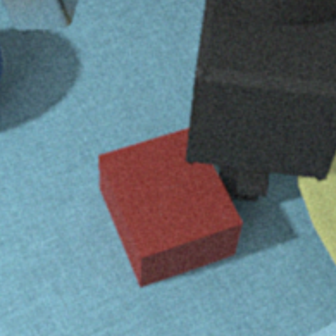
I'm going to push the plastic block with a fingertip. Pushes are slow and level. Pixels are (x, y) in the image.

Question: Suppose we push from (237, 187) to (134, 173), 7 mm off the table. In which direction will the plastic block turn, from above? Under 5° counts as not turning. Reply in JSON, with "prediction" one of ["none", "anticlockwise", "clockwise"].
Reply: {"prediction": "anticlockwise"}
